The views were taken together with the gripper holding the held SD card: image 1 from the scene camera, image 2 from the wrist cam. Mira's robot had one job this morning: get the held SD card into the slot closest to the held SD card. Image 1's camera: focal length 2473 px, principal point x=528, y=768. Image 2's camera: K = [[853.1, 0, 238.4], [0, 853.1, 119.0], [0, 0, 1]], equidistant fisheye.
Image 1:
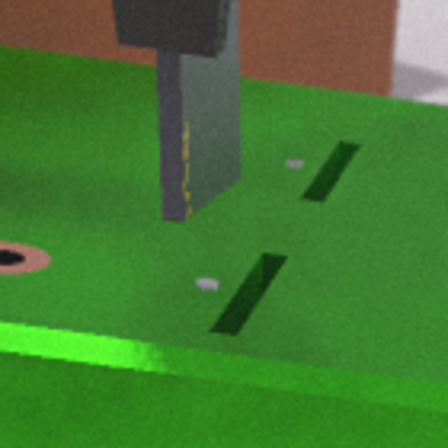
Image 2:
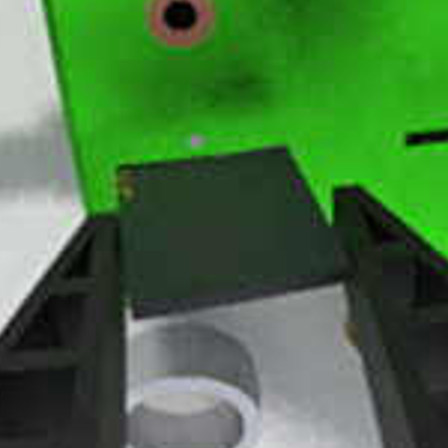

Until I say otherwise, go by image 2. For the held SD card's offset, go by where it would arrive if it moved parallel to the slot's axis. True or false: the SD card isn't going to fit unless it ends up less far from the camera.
False

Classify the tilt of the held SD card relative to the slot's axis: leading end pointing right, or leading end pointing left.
Left

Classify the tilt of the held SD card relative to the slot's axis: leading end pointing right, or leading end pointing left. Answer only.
Left

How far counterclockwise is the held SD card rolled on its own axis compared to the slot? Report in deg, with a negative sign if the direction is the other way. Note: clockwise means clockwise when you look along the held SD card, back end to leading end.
0

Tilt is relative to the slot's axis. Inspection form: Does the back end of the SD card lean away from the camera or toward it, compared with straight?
The back end leans 6° toward the camera.

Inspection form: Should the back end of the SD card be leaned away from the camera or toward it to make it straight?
The back end should be leaned 6° away from the camera.
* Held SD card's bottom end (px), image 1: x=203, y=199
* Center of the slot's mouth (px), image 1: x=250, y=292
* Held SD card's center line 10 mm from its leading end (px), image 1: x=200, y=87
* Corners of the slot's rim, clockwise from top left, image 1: x=263, y=252, x=288, y=256, x=236, y=336, x=208, y=332
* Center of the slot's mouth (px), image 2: x=198, y=163
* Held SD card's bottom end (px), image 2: x=201, y=163
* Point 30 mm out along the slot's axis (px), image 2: x=208, y=296
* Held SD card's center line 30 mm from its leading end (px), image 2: x=240, y=285
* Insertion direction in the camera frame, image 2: [-0.08, -0.49, 0.87]
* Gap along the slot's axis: 8 mm
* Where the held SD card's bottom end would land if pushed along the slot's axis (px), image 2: x=199, y=134
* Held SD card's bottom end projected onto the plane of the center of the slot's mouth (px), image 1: x=200, y=283

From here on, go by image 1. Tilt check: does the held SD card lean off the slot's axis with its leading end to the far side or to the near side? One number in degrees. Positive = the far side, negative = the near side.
-7

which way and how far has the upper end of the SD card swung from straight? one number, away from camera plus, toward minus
+7°

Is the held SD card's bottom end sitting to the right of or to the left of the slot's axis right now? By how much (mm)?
Left, 5 mm

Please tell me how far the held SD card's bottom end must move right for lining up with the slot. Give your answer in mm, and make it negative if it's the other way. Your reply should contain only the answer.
5
